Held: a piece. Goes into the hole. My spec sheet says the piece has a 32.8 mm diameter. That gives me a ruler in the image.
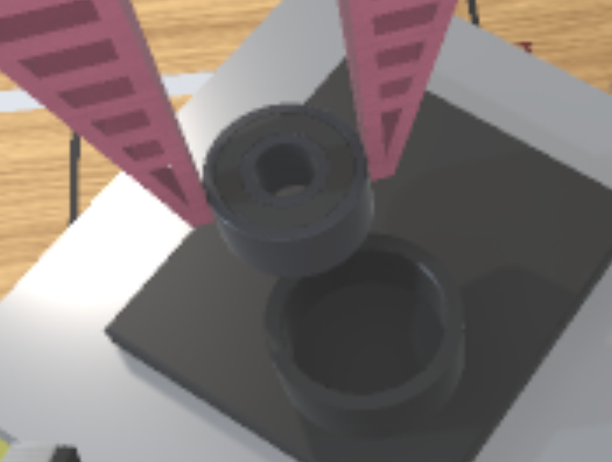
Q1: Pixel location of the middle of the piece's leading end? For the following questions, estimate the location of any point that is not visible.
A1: (296, 210)
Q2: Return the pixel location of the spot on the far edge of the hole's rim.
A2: (347, 250)
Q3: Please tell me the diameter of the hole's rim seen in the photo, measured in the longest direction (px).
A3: 164 px
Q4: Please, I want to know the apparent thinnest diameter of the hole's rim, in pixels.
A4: 143 px
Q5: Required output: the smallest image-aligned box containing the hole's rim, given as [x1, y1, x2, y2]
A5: [282, 248, 445, 392]
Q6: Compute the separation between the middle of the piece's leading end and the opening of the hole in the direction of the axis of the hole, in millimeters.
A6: 1.9 mm
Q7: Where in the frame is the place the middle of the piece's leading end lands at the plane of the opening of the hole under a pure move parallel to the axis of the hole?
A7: (297, 215)
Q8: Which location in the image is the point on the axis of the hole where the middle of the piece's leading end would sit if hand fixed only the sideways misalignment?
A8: (363, 313)
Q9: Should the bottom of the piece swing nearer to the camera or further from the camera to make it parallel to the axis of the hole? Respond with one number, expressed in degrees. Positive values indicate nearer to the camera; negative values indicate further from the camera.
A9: 0
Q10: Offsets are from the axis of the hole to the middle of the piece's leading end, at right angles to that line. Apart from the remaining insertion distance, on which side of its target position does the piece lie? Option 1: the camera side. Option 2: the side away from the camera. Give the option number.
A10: 2
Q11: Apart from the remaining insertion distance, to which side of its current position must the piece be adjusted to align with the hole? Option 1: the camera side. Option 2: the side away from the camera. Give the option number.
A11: 1
